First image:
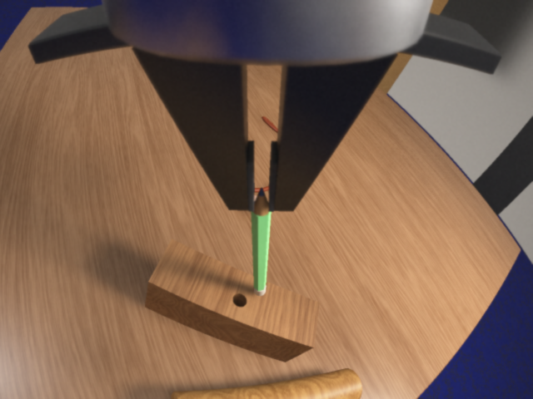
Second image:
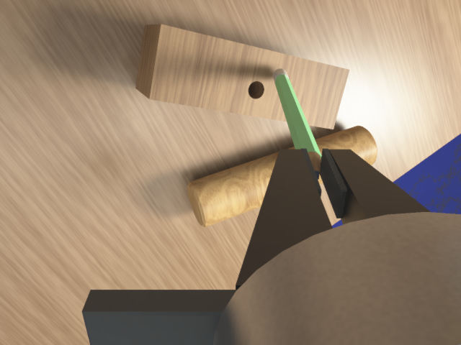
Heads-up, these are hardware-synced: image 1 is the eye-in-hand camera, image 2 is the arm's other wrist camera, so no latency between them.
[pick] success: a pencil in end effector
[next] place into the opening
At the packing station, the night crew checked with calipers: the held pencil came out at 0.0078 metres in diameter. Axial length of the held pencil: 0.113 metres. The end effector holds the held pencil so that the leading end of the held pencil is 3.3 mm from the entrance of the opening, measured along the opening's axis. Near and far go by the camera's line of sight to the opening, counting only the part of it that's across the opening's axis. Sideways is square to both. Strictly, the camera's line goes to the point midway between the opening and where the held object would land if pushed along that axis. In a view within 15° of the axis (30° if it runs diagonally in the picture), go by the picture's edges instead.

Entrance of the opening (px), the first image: (239, 300)
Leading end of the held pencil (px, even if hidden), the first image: (259, 290)
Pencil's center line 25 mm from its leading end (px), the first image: (259, 278)
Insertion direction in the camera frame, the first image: [-0.39, 0.65, 0.65]
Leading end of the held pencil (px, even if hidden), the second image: (279, 75)
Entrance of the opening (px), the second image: (256, 90)
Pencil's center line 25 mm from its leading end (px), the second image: (284, 89)
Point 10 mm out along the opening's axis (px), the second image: (264, 92)
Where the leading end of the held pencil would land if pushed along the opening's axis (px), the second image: (276, 74)
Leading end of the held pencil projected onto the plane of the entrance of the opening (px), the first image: (257, 292)

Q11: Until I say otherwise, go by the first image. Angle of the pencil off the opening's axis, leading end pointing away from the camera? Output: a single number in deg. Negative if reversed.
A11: 21

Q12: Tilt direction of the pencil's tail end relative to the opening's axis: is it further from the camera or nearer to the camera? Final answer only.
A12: Nearer

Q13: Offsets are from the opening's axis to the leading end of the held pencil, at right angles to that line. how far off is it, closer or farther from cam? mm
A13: farther, 14 mm

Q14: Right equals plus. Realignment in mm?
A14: -6 mm

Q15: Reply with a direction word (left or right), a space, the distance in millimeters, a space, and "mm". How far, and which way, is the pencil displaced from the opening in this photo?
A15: right 6 mm

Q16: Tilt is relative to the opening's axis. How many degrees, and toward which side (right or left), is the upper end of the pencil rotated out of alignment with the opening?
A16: 12° to the left

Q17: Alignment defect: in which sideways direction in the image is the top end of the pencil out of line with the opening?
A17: Left

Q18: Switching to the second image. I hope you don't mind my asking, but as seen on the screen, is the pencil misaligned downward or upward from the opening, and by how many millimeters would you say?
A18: Upward, 11 mm

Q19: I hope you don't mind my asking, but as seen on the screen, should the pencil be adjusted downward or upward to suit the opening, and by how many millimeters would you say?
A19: Downward, 11 mm

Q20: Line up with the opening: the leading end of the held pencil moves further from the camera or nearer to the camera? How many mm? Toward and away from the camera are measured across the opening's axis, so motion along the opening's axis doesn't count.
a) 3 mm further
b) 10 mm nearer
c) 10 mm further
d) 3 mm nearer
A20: b

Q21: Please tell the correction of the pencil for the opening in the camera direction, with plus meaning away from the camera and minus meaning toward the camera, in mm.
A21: -10 mm
